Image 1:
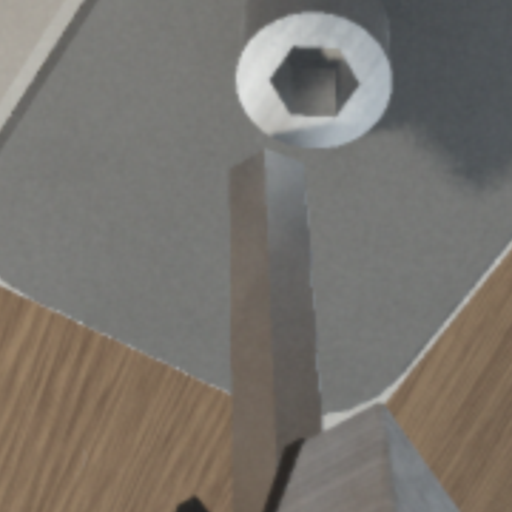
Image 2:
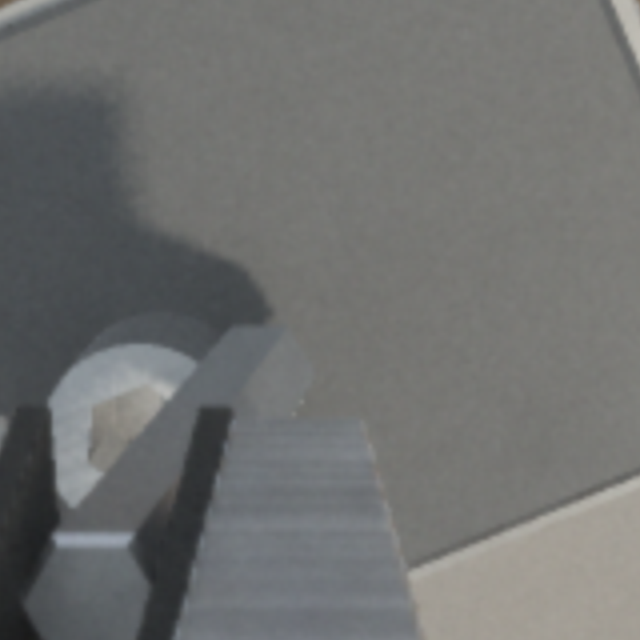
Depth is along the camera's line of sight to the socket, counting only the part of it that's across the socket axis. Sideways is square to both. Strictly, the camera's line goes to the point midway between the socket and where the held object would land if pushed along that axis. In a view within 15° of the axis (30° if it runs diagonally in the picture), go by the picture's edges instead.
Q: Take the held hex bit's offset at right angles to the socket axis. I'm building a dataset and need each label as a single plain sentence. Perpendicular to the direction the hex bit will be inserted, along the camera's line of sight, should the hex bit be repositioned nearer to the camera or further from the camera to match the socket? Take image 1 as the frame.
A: It should be repositioned nearer to the camera.
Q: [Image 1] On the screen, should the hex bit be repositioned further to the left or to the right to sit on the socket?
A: It should be repositioned further to the right.
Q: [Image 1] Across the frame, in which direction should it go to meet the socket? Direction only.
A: right
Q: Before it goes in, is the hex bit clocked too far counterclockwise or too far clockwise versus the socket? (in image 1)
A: clockwise
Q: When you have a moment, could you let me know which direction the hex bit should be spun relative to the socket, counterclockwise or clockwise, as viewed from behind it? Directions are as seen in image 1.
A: Counterclockwise
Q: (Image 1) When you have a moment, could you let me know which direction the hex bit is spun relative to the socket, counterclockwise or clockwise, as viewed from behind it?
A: Clockwise
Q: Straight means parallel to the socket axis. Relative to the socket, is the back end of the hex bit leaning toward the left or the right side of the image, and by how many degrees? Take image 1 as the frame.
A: Toward the right side, 3 degrees
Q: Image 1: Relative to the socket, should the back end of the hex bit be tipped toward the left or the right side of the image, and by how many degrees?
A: Toward the left side, 3 degrees
